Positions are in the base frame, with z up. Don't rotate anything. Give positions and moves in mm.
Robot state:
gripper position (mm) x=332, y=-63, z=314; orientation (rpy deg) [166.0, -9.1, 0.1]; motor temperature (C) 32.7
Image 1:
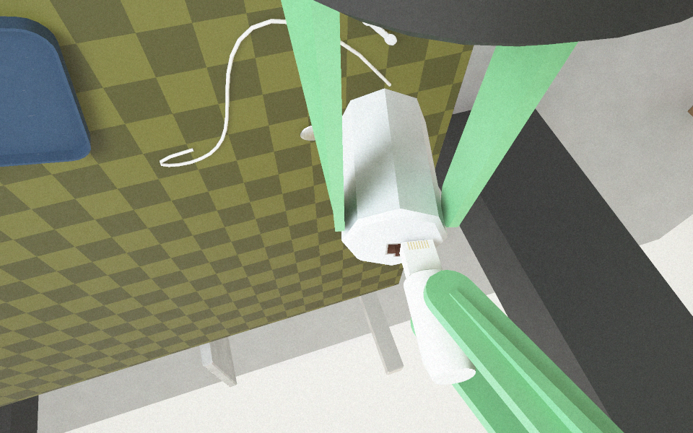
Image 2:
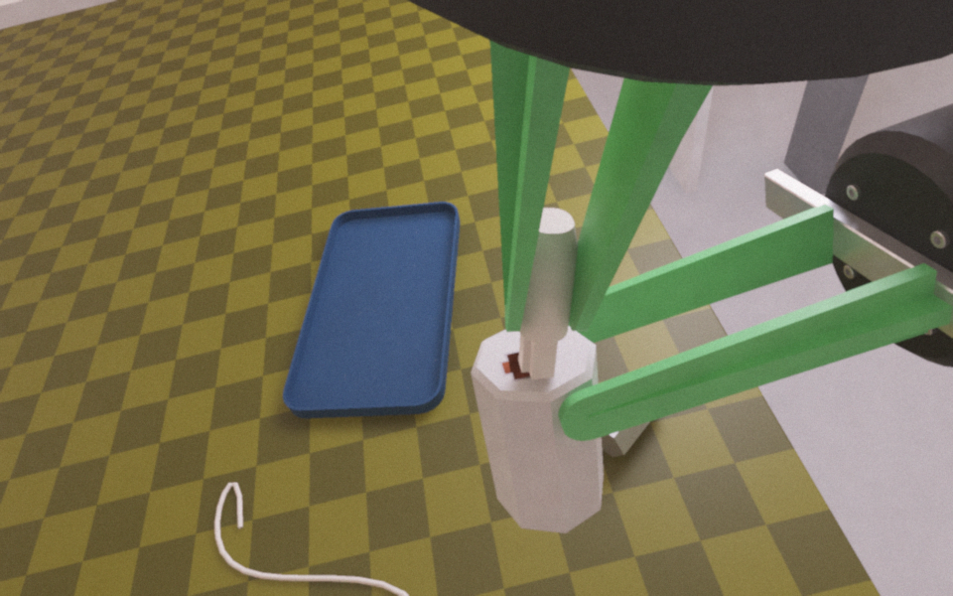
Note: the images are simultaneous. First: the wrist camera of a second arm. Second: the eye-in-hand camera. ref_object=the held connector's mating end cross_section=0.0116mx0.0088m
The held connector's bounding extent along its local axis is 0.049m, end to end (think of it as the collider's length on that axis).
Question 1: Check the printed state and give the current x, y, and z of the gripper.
x=332, y=-63, z=314
